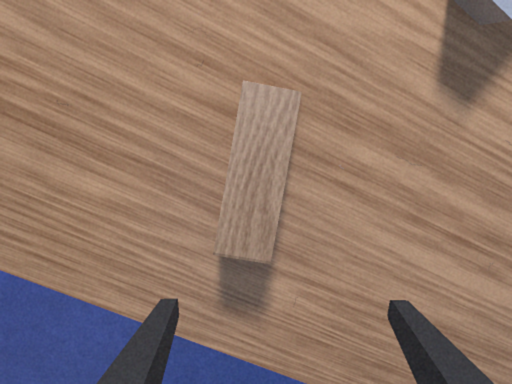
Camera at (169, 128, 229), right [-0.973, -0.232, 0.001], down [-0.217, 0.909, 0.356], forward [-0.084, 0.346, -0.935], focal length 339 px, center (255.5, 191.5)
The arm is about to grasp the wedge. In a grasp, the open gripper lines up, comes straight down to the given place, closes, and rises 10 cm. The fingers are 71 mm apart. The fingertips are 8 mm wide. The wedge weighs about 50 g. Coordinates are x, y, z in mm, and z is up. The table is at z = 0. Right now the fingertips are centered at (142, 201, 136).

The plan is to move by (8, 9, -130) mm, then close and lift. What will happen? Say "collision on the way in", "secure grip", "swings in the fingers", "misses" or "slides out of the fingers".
secure grip
